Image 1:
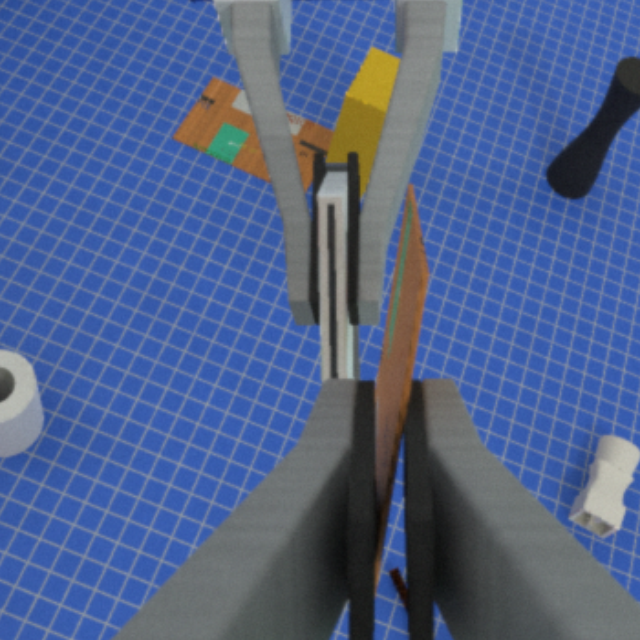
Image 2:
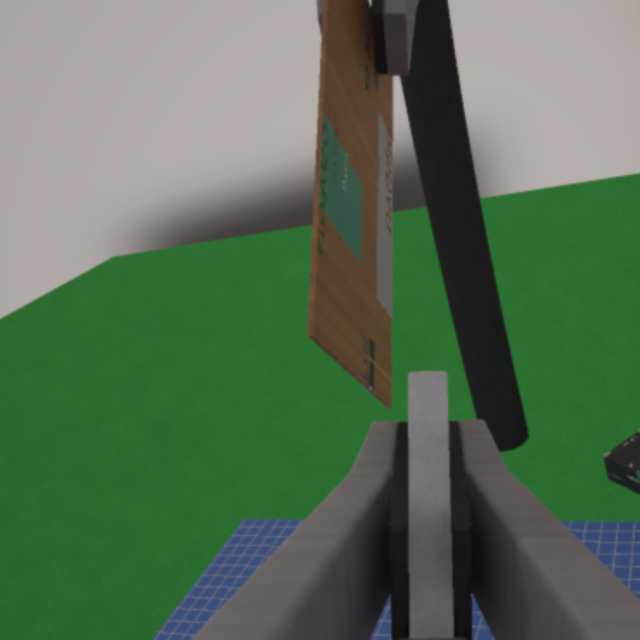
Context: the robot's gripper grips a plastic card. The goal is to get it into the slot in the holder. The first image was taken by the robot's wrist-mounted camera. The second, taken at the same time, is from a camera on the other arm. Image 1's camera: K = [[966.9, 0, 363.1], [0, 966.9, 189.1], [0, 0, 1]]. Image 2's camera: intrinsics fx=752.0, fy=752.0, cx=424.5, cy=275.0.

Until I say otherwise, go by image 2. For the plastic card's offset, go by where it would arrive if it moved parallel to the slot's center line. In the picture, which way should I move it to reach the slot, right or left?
right
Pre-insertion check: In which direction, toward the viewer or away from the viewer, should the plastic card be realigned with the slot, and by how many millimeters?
Away from the viewer, 5.1 mm
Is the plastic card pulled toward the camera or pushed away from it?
pulled
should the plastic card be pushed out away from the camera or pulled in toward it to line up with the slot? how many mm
pushed out away from the camera, 5.1 mm
